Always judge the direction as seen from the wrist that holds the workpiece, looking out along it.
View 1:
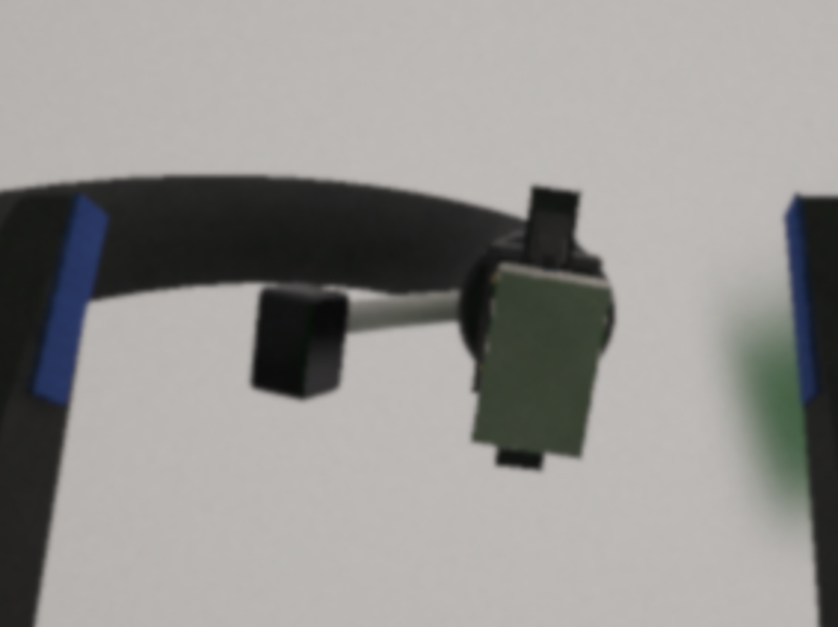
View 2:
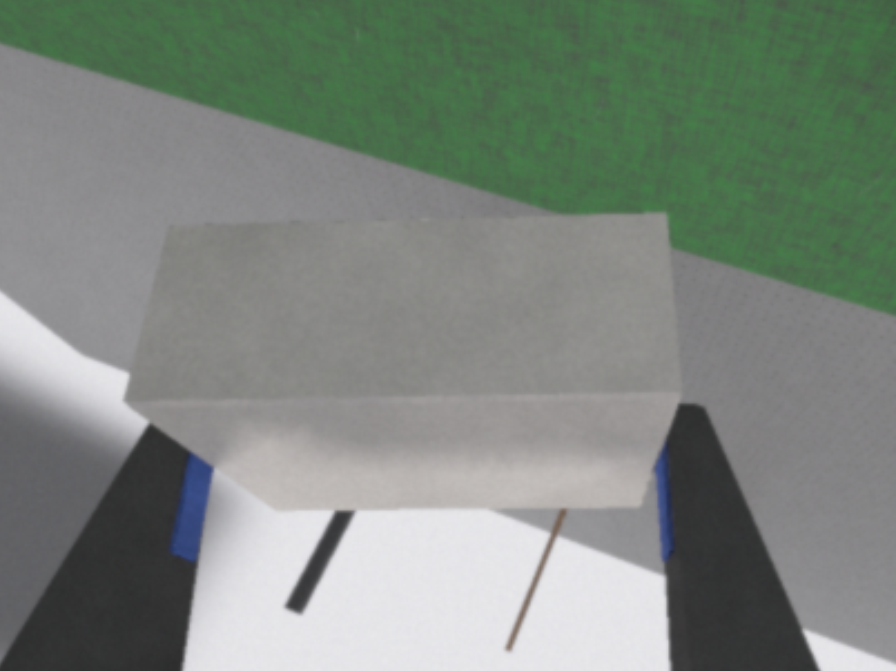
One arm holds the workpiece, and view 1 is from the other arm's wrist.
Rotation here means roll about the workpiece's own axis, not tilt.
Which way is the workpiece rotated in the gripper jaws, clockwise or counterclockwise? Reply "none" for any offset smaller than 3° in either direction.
none
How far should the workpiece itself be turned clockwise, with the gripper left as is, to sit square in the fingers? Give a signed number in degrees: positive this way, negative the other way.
2
